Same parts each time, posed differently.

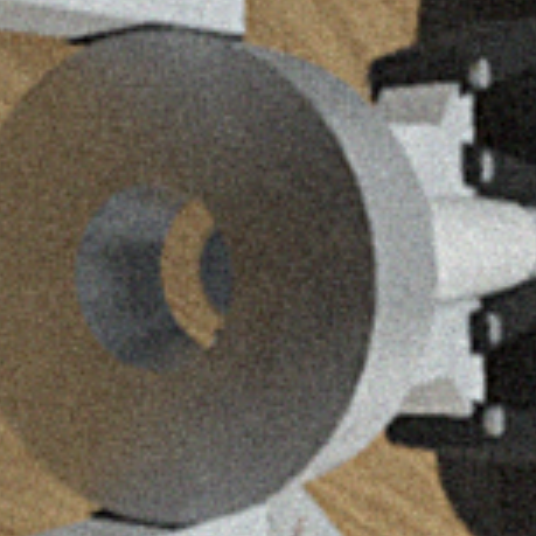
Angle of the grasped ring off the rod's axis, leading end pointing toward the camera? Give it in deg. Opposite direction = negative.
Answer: 0
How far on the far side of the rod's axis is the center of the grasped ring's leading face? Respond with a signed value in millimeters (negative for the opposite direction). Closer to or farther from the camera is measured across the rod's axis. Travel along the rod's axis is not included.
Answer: 0
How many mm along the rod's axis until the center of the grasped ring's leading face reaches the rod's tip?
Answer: 2 mm

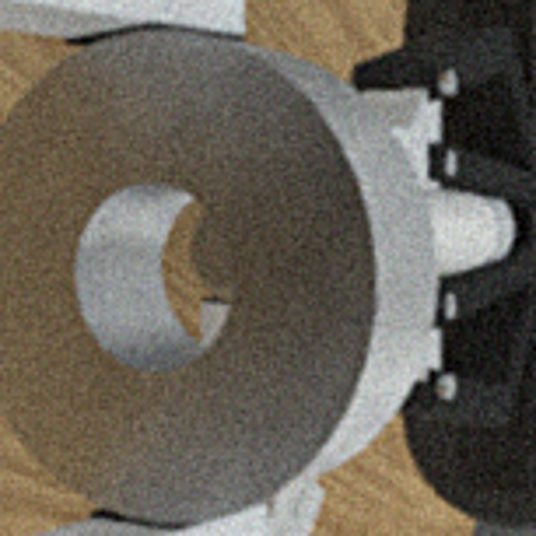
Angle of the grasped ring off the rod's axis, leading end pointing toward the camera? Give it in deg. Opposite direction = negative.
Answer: 0
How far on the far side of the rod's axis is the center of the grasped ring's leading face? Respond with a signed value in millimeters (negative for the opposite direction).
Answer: -16
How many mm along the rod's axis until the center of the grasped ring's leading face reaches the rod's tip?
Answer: 26 mm

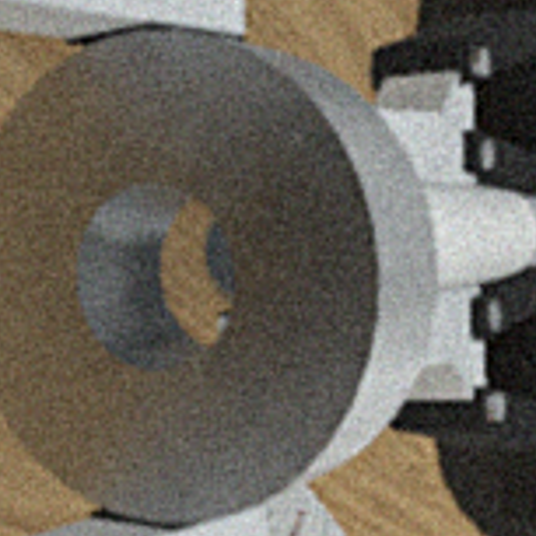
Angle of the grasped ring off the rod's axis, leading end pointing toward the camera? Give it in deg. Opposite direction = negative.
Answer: 0
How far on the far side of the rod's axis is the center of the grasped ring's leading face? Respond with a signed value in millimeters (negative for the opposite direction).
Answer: 0
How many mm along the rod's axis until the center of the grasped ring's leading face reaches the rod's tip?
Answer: 4 mm

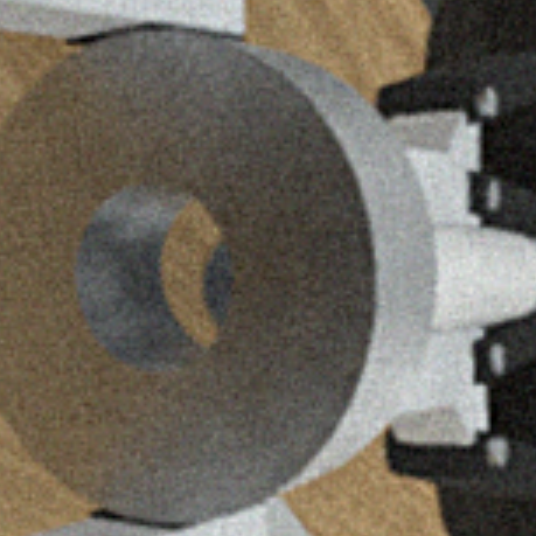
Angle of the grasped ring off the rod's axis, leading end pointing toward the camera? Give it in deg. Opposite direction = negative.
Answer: 0
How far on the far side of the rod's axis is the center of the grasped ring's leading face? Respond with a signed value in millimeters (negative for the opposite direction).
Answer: 1
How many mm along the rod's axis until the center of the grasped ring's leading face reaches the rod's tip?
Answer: 2 mm

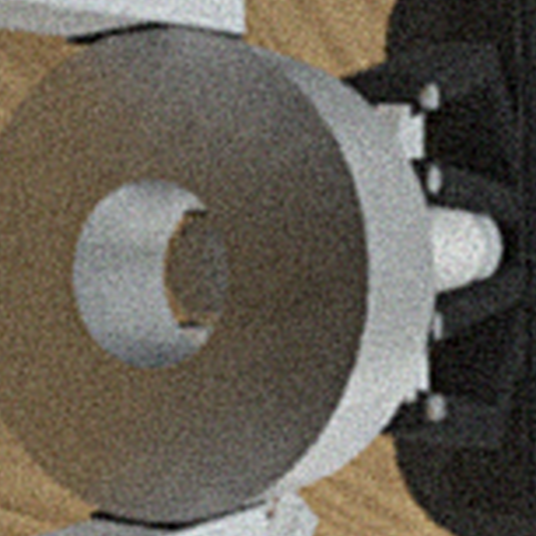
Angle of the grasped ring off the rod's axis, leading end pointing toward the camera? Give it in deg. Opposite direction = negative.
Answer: 1
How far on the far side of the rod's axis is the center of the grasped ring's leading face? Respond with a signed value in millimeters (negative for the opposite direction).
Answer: -16
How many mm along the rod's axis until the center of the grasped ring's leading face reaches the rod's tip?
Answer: 20 mm

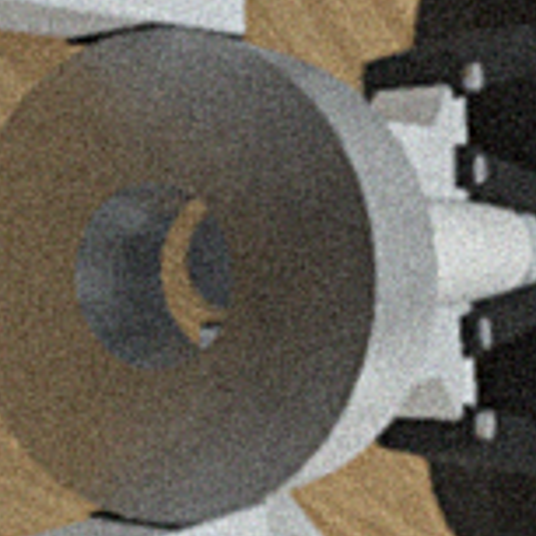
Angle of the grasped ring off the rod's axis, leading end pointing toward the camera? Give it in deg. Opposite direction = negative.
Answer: 0
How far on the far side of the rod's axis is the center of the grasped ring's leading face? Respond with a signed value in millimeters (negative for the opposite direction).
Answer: -1
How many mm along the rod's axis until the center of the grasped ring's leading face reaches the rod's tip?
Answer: 1 mm

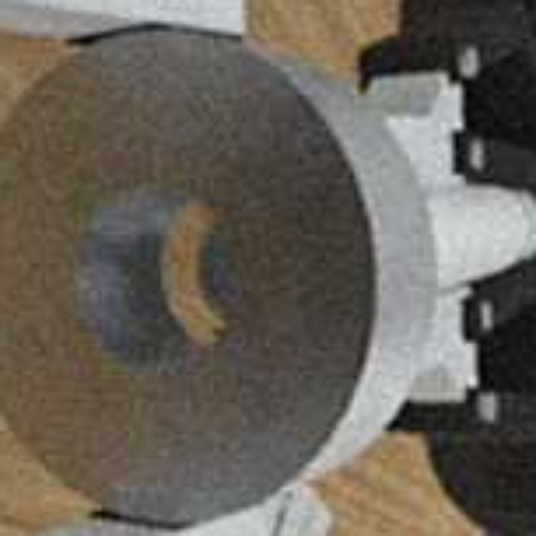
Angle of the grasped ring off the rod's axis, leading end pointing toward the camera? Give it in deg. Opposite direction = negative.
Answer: 1
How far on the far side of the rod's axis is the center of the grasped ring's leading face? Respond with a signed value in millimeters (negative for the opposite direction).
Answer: 0
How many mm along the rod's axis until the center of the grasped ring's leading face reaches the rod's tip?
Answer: 3 mm
